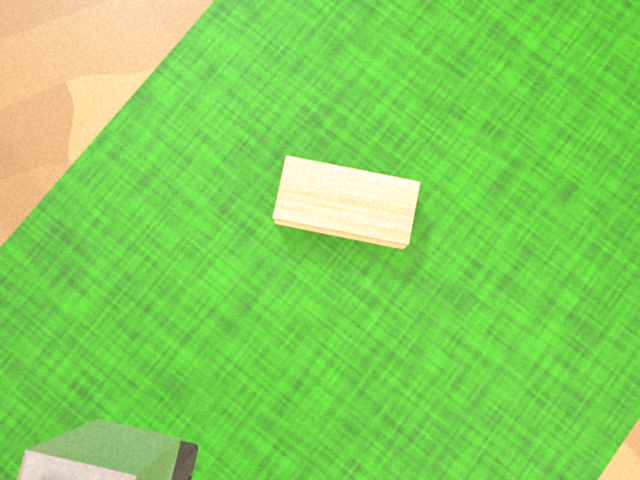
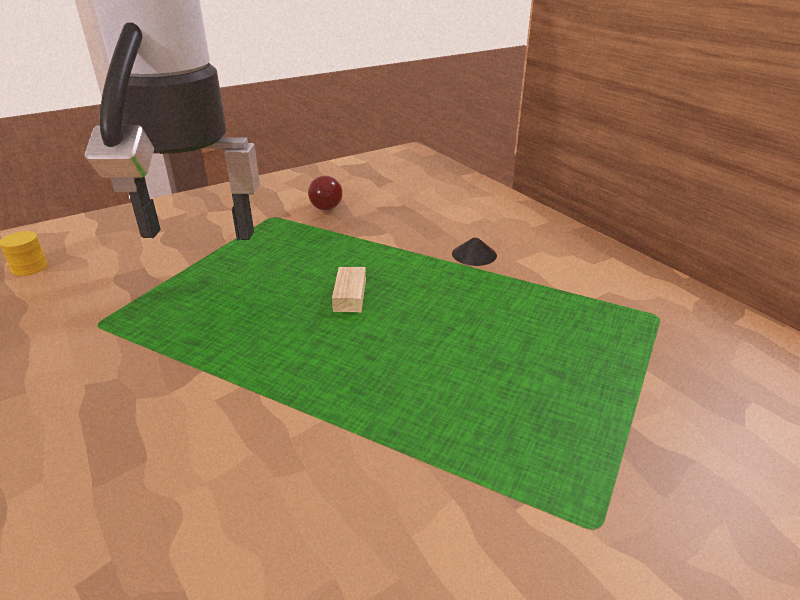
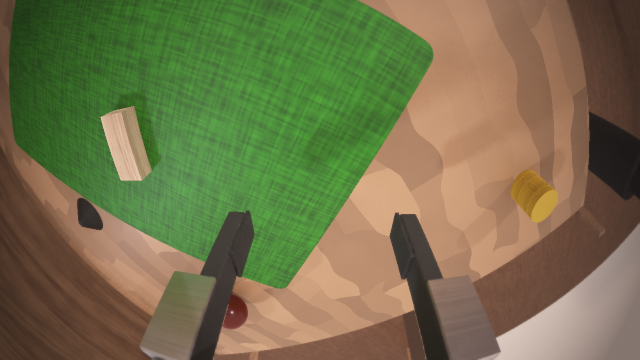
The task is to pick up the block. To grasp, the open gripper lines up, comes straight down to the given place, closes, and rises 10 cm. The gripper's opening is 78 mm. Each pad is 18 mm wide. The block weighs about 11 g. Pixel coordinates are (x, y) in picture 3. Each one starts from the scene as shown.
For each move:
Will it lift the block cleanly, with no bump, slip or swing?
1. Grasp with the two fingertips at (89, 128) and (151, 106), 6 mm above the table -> Yes
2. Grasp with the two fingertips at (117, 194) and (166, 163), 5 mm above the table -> No
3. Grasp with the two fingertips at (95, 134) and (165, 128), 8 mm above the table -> Yes
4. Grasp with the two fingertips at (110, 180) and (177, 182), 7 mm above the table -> Yes
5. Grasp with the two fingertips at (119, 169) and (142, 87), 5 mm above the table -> Yes
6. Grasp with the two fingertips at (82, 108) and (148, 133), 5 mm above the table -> Yes
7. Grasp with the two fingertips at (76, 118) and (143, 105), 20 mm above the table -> No
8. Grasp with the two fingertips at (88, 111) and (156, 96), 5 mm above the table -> Yes
